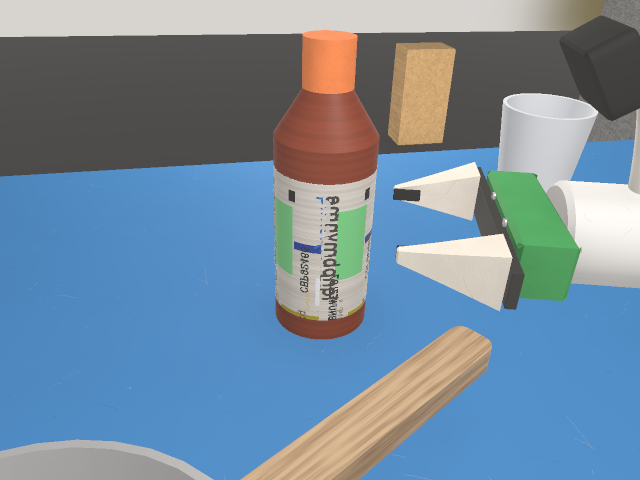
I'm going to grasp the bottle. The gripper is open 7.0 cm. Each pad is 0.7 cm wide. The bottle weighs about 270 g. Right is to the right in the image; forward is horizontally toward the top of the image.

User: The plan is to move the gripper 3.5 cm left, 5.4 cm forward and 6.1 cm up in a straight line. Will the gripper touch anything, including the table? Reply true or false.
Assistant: true
